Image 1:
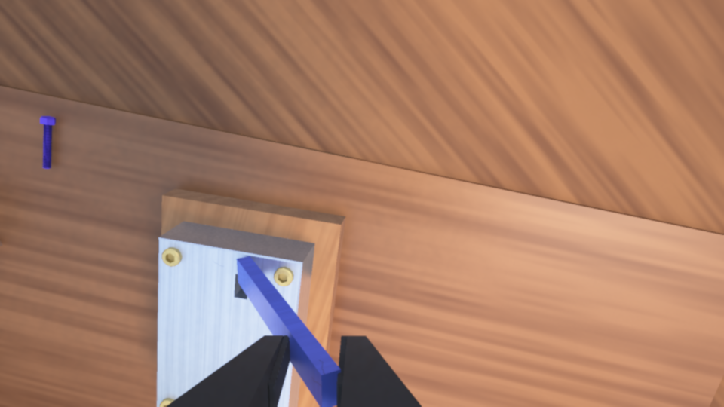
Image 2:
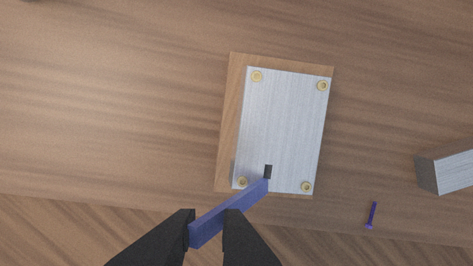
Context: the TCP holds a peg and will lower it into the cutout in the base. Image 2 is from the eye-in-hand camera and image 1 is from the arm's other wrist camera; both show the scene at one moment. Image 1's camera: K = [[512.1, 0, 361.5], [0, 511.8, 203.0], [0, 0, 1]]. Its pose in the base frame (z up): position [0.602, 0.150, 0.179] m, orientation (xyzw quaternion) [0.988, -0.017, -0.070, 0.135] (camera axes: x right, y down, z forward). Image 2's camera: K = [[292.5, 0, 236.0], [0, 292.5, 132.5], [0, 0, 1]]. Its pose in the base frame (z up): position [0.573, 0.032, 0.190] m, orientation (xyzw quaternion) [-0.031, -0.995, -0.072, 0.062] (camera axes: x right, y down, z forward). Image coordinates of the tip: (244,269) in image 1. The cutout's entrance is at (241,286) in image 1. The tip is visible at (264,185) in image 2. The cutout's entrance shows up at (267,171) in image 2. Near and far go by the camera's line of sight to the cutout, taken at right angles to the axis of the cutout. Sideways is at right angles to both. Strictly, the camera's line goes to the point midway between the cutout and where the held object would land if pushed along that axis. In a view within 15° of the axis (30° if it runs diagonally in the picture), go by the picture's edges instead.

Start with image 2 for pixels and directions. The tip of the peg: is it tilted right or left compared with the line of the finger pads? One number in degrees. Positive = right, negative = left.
27

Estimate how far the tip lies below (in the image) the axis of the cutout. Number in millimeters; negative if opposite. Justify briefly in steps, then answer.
Tip at (264,185), cutout at (267,171)
Gap along the axis ≈ 2.4 mm
Pushed straight in, it lands at (263,184)
Its miss has a component of 12.3 px down in the image
Scale that way ≈ 1.67 px/mm
Offset = 12.3 / 1.67 = 7.4 mm
Final answer: 7.4

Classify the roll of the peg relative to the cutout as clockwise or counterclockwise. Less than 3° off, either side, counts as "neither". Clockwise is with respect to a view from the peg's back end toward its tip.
Counterclockwise

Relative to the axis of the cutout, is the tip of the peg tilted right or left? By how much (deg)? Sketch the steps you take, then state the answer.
Tip at (264,185)
50 mm back along its center line: (219,217)
If it were straight, that would be at (292,224)
The difference has a component of 68.1 px left
At about 2.38 px/mm, that's 68.1 / 2.38 = 28.6 mm
Its back end leans asin(28.6 / 50) = 35° that way, so its tip points right
Final answer: 35° right

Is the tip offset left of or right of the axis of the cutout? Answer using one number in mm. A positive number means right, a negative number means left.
-2.4

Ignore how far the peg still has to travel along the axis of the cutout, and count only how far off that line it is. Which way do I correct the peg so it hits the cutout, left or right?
right
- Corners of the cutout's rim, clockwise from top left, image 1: (235,273), (248,276), (247,299), (233,297)
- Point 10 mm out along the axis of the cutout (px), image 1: (229,300)
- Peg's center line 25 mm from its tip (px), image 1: (267,301)
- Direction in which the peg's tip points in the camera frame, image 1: [-0.46, -0.25, 0.85]
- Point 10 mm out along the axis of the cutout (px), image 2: (272,176)
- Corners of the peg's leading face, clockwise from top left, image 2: (261,177), (268,178), (268,193), (260,192)
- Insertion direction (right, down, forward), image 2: [-0.13, -0.14, 0.98]
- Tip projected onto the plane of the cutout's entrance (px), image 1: (246,266)

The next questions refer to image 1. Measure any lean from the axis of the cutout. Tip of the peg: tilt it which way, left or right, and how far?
26° to the right

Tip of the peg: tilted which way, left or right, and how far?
26° to the left
